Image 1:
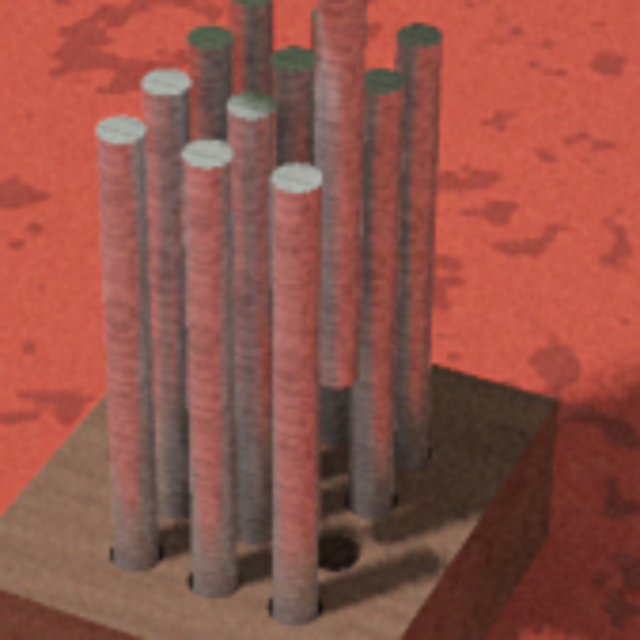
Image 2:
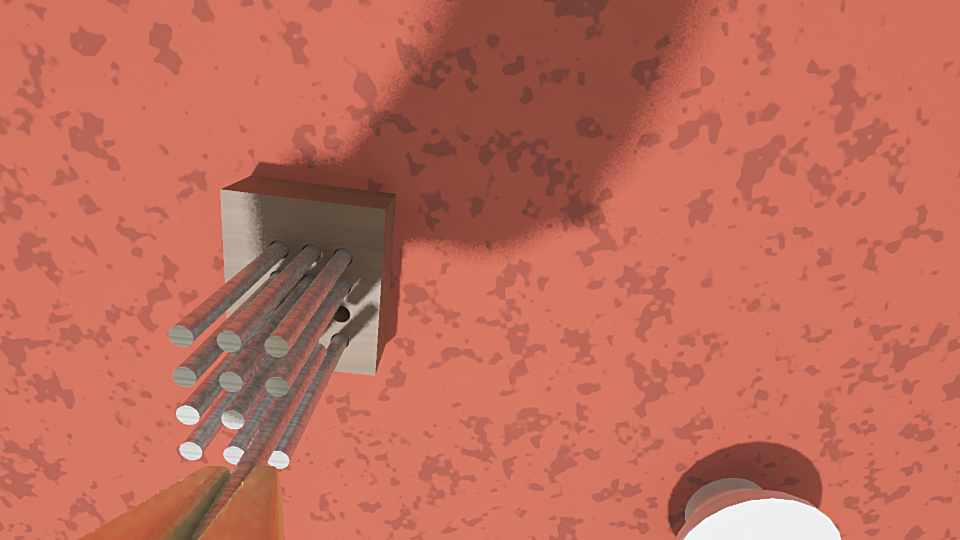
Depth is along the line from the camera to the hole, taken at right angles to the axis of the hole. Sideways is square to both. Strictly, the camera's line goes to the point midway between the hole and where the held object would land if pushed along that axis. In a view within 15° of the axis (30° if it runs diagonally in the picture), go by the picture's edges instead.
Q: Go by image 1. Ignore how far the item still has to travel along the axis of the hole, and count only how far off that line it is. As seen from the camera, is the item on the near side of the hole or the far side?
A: far
